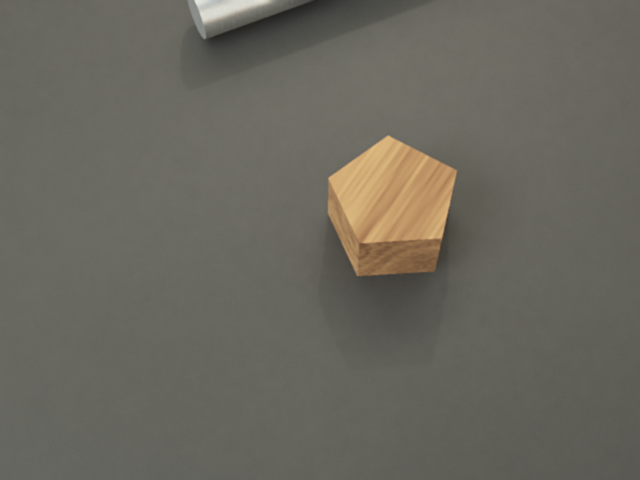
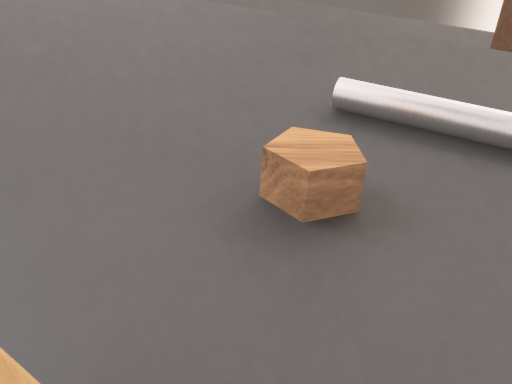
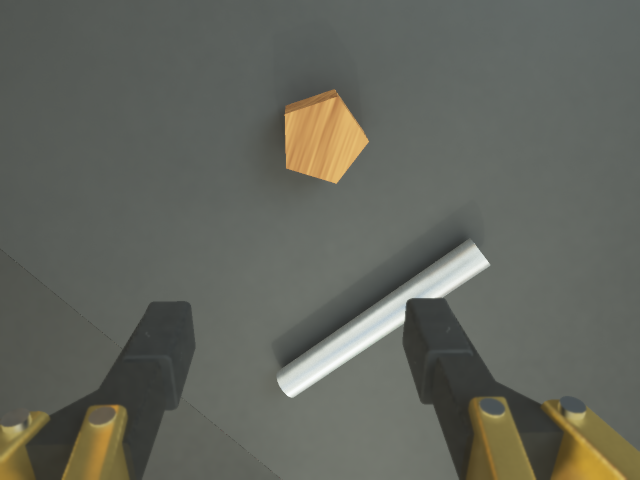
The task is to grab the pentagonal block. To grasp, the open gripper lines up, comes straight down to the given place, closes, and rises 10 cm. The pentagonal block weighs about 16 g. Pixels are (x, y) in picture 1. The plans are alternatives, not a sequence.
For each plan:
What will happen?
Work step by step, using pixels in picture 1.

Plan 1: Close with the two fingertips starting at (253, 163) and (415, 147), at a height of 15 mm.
Way in: clear.
The fingers overlap it by 8 mm from their tips.
They only catch its edge, so the first finger pushes it aside.
Answer: A finger catches its edge, and pushes it aside.

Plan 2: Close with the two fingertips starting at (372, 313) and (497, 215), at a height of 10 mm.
Way in: clear.
The fingers overlap it by 13 mm from their tips.
They meet a corner or a slope.
That's too steep for friction to hold.
Answer: It slips out as the fingers close.
